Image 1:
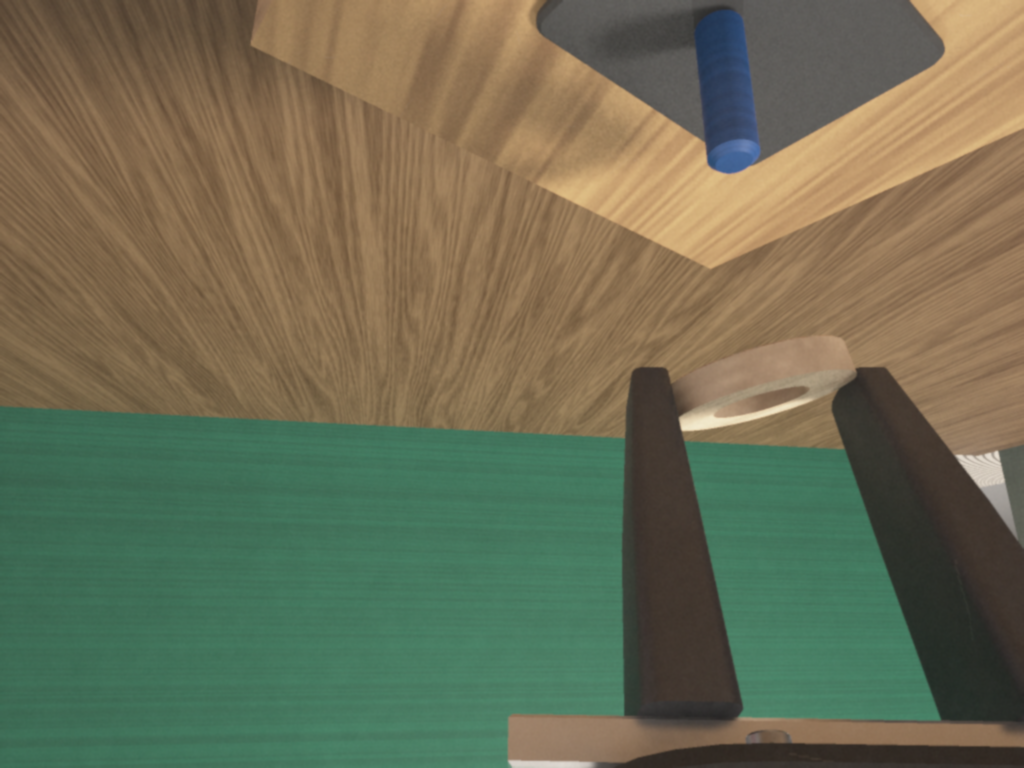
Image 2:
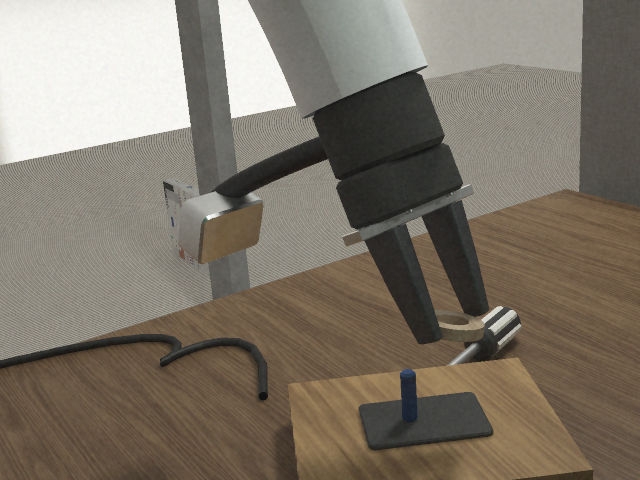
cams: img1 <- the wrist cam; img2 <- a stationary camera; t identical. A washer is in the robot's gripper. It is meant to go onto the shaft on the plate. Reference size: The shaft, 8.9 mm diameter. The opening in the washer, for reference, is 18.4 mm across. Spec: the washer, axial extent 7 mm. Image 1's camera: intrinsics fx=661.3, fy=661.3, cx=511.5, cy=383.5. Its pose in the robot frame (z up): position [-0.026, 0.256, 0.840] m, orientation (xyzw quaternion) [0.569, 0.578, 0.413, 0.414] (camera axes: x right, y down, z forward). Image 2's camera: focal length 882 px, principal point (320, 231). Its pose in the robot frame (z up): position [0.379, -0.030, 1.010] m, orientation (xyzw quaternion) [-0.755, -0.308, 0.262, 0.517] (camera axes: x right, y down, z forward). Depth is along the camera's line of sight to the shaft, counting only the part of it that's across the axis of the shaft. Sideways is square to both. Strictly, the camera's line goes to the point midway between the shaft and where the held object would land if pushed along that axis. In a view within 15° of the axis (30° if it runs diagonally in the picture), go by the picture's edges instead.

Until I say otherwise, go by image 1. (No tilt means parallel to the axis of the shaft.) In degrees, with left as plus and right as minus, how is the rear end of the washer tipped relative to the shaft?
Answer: -11°

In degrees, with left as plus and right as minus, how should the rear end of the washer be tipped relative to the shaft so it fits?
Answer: +11°

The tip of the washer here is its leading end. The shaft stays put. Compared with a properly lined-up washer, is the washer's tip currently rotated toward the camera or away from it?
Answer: The tip is rotated 6° toward the camera.

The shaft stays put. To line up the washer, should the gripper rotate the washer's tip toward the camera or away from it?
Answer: Rotate the tip 6° away from the camera.

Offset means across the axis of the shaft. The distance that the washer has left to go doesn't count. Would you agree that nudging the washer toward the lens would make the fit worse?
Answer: No
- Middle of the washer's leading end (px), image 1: (750, 371)
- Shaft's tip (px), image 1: (733, 162)
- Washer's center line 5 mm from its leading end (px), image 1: (758, 395)
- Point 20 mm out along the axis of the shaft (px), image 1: (745, 264)
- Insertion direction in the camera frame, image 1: [0.01, -0.95, 0.32]
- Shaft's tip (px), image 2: (407, 371)
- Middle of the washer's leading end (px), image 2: (450, 331)
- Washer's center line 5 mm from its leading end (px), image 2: (451, 322)
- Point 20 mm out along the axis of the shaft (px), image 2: (406, 339)
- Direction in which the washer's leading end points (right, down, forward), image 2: [-0.10, 0.98, 0.20]
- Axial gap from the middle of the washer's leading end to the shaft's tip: 30 mm
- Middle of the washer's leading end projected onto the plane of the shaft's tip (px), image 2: (452, 379)
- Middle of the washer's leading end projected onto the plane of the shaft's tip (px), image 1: (735, 239)
